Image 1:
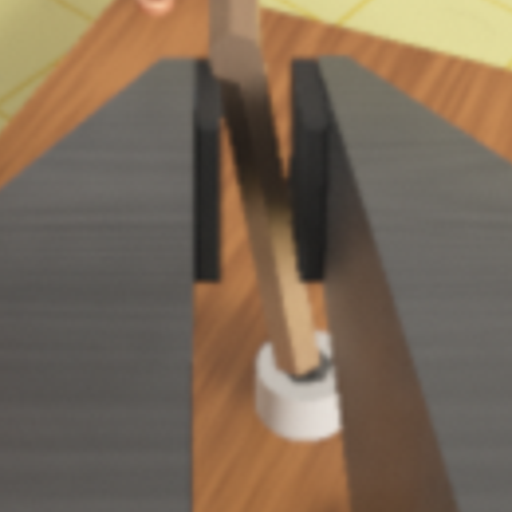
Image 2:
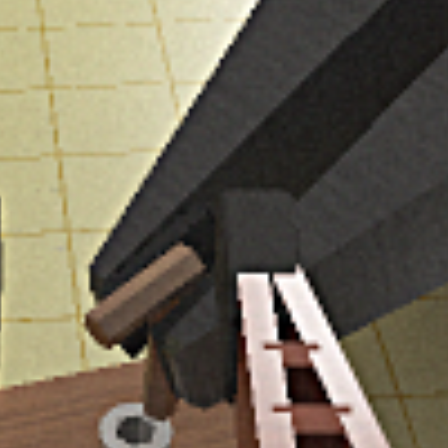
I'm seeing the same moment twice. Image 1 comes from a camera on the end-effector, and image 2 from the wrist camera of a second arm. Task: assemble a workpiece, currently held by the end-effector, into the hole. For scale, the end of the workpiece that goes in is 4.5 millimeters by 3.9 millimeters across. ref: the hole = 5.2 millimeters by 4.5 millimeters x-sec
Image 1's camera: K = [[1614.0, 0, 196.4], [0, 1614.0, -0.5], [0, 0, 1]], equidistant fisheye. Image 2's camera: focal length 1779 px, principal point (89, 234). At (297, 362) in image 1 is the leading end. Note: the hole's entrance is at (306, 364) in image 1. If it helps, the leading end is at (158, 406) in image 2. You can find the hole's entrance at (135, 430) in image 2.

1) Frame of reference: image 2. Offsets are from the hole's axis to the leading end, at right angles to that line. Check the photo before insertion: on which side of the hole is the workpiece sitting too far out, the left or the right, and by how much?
The right, 3 mm
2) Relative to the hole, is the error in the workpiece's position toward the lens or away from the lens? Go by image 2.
Away from the lens
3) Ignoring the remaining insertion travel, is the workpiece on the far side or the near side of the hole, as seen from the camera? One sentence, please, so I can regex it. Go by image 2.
It is on the far side.
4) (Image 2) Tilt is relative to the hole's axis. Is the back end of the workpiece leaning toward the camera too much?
Yes
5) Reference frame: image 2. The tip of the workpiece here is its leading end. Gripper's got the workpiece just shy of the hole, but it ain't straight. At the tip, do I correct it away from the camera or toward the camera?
Toward
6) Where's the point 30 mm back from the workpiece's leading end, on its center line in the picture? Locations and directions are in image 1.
(239, 65)
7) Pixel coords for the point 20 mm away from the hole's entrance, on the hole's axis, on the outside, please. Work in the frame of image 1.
(316, 202)
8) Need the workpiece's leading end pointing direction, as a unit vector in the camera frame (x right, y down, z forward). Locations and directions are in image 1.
[0.19, 0.89, 0.41]
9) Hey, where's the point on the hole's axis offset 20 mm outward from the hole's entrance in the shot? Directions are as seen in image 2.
(144, 316)
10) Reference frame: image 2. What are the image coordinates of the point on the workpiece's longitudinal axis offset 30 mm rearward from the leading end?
(174, 281)
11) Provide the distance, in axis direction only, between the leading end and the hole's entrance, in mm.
3 mm
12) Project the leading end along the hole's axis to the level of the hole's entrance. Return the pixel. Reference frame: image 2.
(157, 424)
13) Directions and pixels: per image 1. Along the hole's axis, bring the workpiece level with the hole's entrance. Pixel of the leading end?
(296, 386)
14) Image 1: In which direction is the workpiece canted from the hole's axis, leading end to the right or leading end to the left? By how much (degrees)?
Right, 12°
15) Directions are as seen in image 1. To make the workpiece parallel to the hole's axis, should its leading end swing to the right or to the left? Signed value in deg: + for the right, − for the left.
-12
